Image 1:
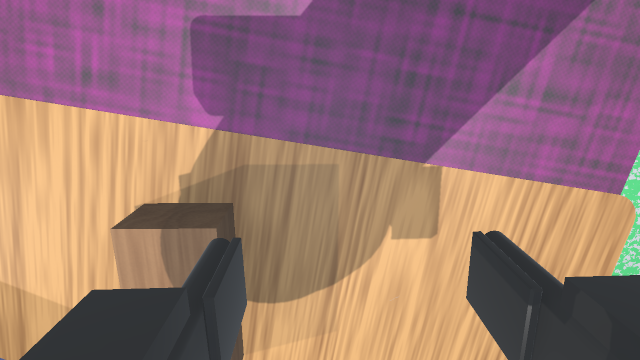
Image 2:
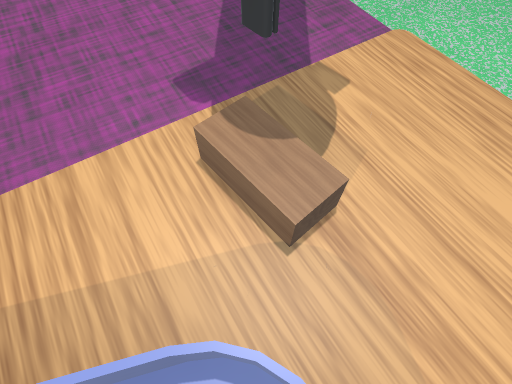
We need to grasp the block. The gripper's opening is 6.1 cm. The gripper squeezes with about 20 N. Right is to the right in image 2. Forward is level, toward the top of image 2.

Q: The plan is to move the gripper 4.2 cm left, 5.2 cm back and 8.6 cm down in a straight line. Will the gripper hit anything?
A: Yes
